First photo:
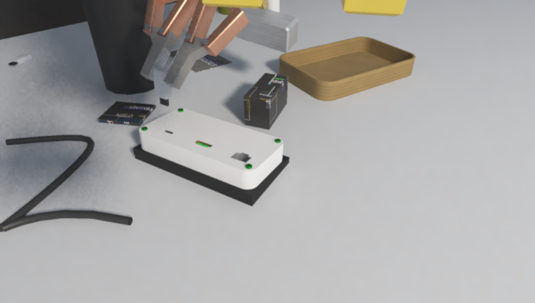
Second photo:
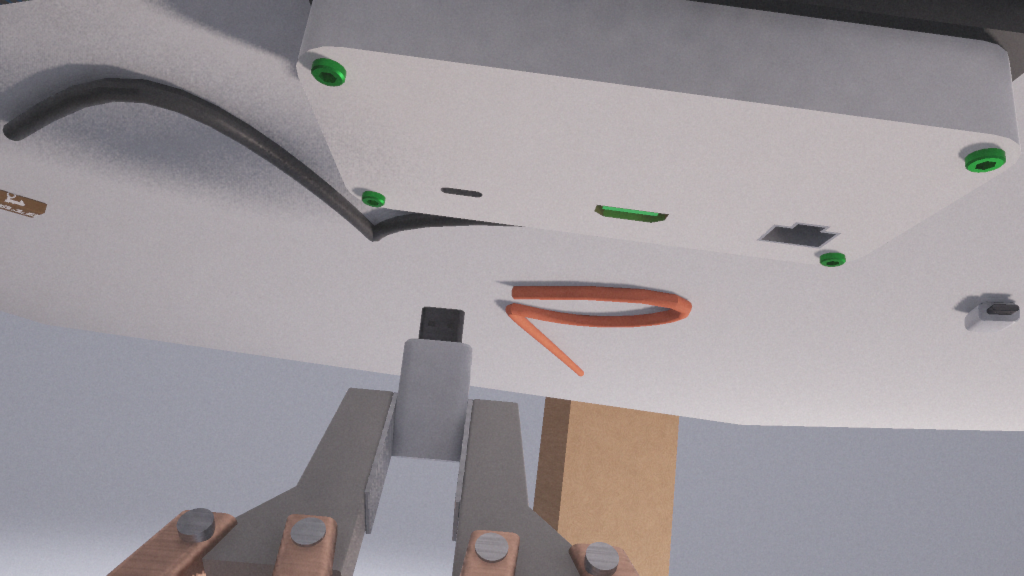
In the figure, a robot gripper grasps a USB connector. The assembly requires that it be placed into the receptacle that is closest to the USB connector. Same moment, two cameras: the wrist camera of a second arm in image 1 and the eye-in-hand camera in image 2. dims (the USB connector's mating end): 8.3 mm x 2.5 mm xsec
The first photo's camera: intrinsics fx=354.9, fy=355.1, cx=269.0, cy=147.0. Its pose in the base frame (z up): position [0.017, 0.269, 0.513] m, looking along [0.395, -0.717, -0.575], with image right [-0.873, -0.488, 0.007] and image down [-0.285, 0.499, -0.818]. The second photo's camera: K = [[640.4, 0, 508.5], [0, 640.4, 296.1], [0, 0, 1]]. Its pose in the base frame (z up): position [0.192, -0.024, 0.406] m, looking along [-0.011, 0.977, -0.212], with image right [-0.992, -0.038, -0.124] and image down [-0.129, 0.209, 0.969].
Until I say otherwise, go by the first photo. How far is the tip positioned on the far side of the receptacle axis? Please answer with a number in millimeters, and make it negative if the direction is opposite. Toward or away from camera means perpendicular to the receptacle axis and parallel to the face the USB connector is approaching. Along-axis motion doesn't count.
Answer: -0.9

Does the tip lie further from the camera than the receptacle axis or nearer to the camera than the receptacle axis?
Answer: nearer

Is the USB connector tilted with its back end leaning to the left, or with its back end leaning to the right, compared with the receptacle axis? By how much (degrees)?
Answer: right, 1.5°

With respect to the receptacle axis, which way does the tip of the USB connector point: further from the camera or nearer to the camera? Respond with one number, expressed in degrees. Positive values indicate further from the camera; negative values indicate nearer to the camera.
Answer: 1.6

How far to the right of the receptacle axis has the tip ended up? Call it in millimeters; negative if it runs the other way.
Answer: -1.0

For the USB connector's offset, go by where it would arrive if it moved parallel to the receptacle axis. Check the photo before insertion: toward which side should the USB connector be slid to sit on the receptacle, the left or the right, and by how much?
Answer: The right, 1.0 mm
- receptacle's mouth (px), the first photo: (168, 132)
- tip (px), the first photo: (164, 104)
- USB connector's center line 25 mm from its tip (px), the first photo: (162, 73)
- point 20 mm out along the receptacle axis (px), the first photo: (166, 109)
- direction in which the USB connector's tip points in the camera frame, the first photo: [-0.08, 0.85, 0.53]
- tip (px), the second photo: (443, 309)
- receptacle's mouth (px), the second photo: (461, 192)
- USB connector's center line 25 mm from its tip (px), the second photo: (428, 441)
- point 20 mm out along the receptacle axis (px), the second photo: (446, 285)
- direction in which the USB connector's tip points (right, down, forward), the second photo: [0.08, -0.95, 0.29]
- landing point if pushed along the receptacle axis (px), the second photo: (461, 195)
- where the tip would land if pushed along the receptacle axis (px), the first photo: (167, 132)
